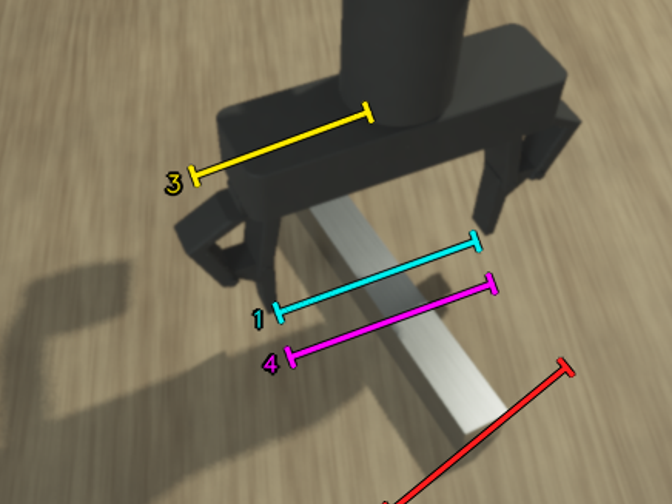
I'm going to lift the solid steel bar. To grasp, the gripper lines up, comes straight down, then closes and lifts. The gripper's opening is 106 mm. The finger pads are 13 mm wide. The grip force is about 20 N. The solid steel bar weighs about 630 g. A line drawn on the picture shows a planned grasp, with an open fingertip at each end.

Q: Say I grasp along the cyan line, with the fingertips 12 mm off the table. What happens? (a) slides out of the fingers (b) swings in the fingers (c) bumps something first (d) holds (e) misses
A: d
